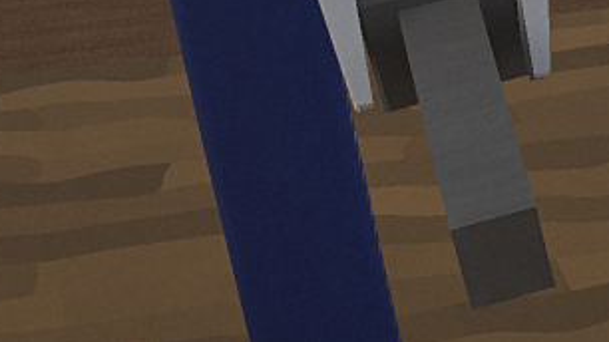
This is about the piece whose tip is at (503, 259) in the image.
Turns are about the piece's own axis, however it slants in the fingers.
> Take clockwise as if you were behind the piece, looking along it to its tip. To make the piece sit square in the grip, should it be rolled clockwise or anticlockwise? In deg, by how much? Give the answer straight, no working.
anticlockwise, 6°
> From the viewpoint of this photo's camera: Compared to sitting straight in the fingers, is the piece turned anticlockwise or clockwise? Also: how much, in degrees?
anticlockwise, 6°
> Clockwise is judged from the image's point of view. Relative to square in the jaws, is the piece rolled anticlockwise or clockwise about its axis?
anticlockwise
